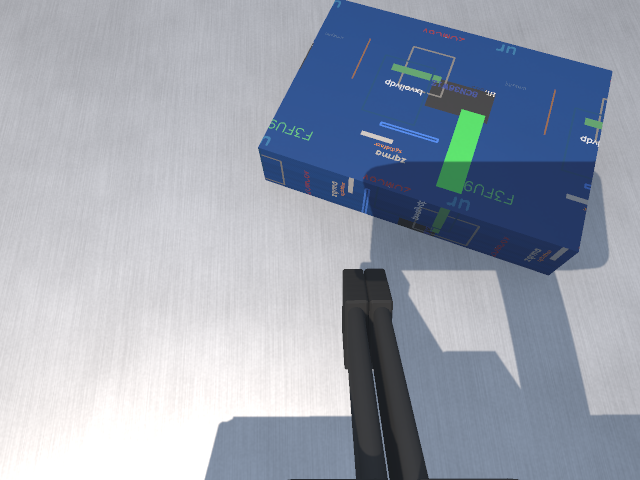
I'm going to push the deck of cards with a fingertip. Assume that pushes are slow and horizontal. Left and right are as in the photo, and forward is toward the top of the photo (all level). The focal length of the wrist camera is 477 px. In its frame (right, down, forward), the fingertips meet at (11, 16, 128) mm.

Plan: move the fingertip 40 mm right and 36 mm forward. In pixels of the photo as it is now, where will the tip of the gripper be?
(493, 183)

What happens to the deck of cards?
It slides, and turns counterclockwise by about 20° (seen from above).
